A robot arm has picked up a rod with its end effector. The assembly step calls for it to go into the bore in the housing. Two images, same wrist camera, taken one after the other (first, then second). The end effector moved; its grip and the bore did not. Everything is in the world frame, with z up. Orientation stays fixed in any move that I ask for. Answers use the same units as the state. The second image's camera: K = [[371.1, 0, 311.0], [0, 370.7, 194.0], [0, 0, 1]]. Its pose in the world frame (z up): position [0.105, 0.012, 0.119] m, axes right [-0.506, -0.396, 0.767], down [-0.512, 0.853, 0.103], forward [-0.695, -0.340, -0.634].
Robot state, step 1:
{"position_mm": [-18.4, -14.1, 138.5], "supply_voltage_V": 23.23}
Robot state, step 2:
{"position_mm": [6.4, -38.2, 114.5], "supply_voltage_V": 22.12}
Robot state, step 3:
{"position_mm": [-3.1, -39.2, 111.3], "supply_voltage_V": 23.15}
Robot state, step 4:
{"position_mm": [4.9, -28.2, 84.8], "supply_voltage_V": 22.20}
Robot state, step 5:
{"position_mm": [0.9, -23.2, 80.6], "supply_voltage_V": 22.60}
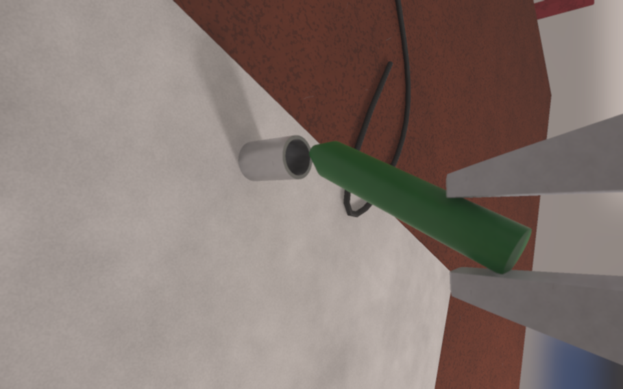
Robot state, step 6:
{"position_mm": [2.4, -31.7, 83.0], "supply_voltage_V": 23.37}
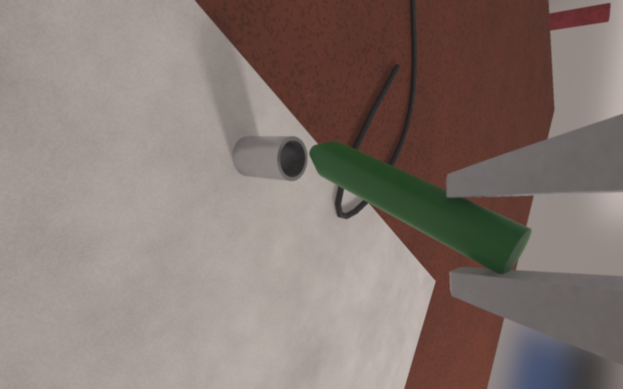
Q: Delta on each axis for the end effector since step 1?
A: [20.8, -17.6, -55.5]
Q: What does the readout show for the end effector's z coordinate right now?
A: 83.0
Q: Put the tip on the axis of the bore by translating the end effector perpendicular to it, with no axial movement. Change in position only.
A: [-1.7, 3.0, 0.0]
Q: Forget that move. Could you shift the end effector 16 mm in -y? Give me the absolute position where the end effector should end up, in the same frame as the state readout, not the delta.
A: [2.4, -47.7, 83.0]
